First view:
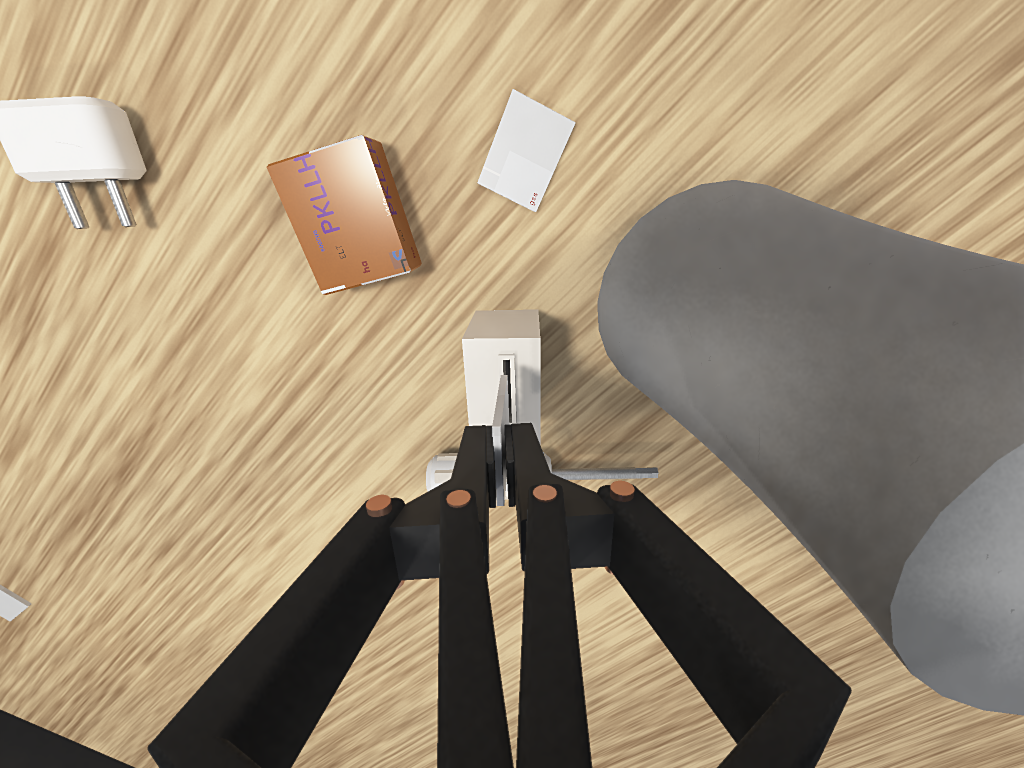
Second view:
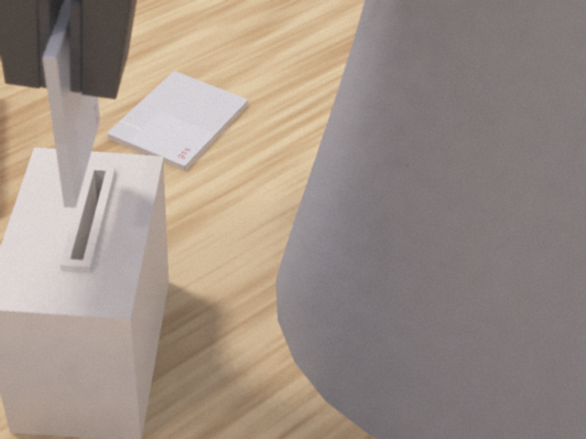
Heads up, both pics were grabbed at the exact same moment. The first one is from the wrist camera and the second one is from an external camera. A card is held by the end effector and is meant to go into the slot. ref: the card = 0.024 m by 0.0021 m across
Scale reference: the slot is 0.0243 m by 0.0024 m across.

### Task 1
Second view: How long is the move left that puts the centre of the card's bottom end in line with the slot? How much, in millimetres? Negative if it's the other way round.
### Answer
0.0
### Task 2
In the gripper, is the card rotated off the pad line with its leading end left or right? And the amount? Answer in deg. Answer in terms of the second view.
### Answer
right, 5 deg
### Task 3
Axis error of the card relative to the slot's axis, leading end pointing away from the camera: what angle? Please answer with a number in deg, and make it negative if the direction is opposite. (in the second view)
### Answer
0
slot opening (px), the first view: (507, 392)
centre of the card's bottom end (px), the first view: (505, 408)
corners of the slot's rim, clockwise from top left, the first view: (502, 359), (509, 359), (512, 422), (505, 422)
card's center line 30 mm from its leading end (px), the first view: (499, 463)
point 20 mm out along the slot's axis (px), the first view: (504, 420)
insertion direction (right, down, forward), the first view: [0.03, -0.40, 0.92]
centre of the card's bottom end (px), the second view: (83, 162)
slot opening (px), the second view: (88, 213)
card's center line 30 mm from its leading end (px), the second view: (66, 23)
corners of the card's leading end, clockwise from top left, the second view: (89, 120), (100, 121), (76, 209), (63, 208)
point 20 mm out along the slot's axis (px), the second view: (79, 132)
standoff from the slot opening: 12.7 mm
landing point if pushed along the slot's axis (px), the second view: (88, 212)
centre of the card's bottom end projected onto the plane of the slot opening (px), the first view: (507, 391)
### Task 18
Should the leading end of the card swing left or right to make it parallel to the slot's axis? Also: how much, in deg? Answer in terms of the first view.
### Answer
0 deg
